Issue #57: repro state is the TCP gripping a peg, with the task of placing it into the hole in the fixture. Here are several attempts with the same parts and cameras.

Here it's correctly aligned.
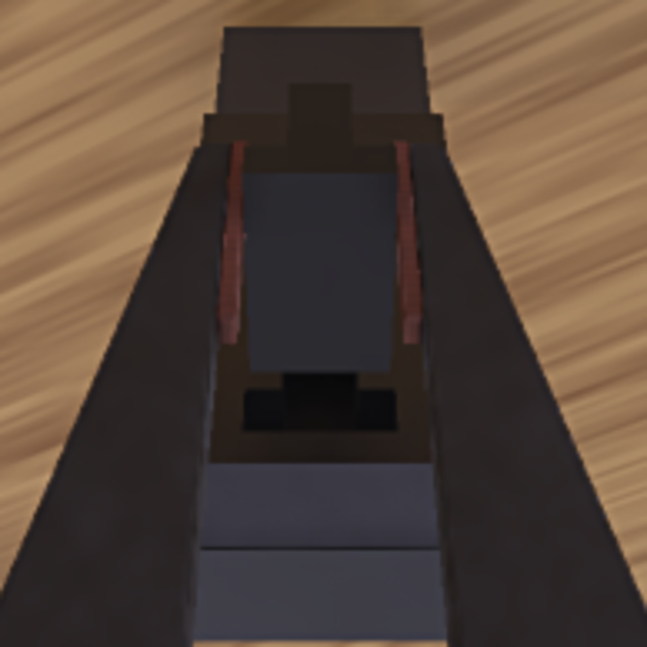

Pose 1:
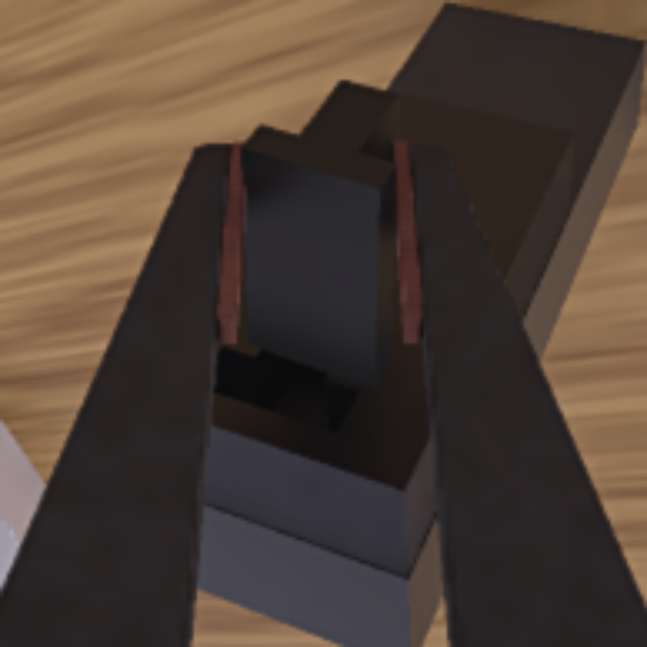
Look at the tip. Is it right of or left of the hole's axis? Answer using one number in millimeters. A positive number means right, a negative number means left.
6.0
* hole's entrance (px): (298, 353)
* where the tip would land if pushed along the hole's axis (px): (341, 349)
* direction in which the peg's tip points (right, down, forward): [0.00, 0.84, 0.54]

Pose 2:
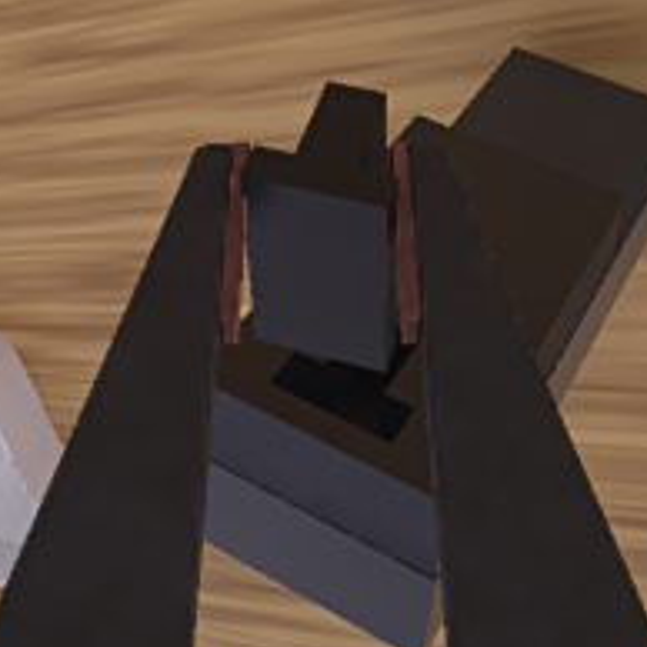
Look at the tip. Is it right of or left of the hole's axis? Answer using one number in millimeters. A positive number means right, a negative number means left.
-4.3
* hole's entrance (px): (362, 366)
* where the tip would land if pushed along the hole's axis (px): (329, 410)
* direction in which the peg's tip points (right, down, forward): [0.03, 0.75, 0.67]

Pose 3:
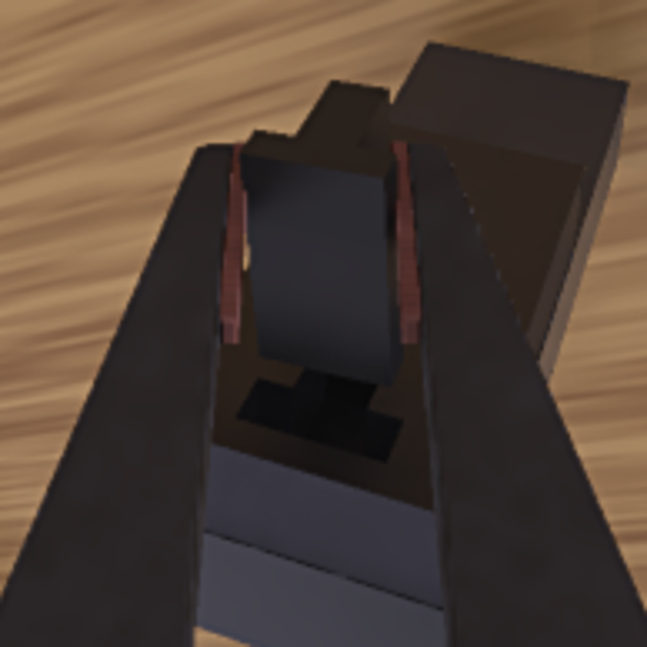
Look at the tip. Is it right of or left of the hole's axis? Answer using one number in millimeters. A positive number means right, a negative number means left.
1.2
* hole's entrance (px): (336, 384)
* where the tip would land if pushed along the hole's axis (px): (346, 360)
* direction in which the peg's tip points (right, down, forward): [0.05, 0.86, 0.50]

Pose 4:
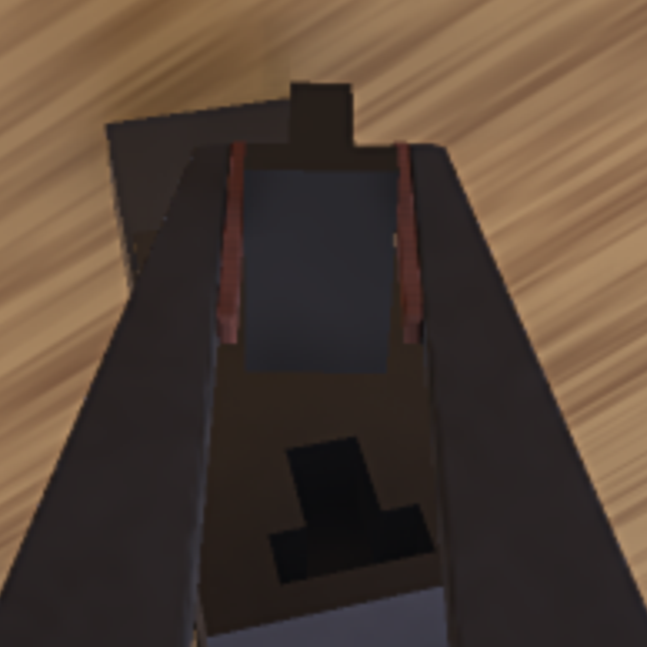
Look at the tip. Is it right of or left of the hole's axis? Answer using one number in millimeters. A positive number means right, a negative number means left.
-3.2
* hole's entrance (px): (339, 502)
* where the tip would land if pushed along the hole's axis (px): (316, 425)
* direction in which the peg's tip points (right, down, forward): [-0.02, 0.85, 0.53]

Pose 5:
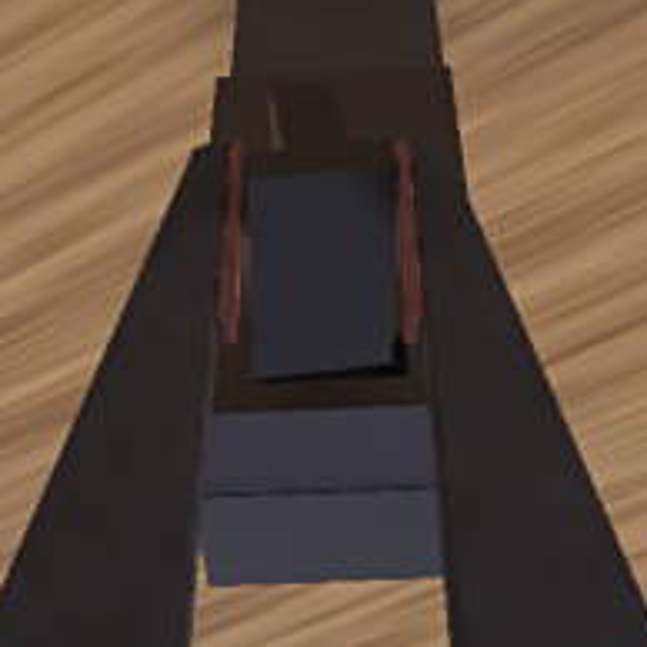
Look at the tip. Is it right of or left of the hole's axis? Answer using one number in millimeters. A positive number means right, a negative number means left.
-2.8
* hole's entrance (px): (332, 323)
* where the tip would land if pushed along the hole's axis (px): (316, 362)
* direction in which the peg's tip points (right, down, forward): [0.00, 0.84, 0.54]

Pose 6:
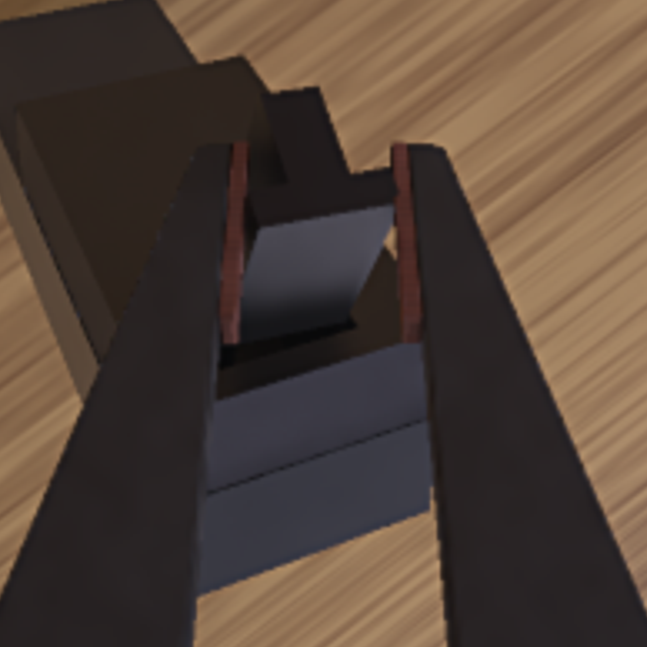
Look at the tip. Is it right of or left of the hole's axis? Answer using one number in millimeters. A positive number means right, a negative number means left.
0.4
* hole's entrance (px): (262, 299)
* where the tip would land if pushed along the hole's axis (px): (264, 304)
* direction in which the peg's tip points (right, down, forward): [-0.20, 0.61, 0.77]

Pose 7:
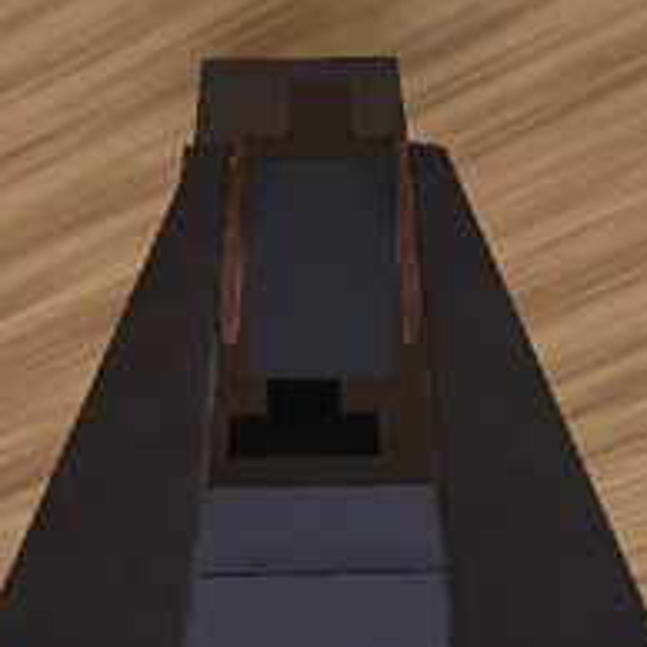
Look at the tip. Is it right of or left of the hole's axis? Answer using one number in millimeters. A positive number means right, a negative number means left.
2.2
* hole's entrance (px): (303, 398)
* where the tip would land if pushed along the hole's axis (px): (318, 410)
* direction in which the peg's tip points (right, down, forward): [-0.01, 0.89, 0.45]
